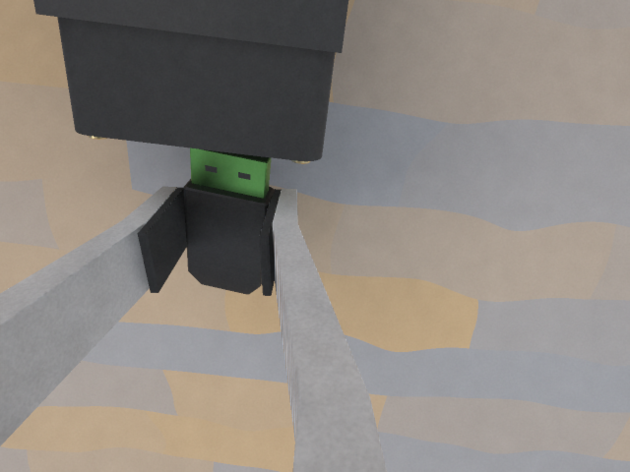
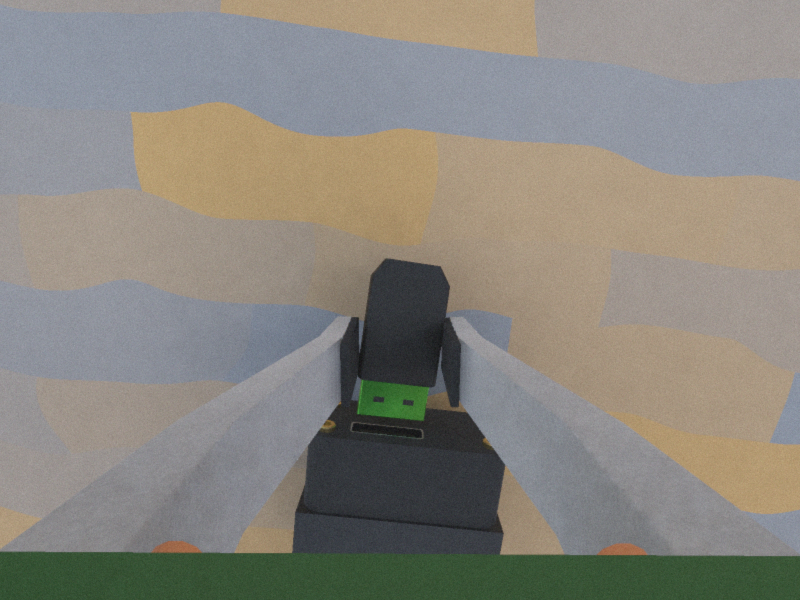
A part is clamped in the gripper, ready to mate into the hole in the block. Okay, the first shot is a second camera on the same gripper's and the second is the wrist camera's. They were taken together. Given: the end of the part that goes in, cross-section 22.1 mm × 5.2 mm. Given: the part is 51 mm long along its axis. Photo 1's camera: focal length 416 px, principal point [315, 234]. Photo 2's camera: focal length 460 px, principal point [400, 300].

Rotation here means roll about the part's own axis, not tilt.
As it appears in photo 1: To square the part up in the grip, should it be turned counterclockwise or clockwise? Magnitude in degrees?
7.6° counterclockwise
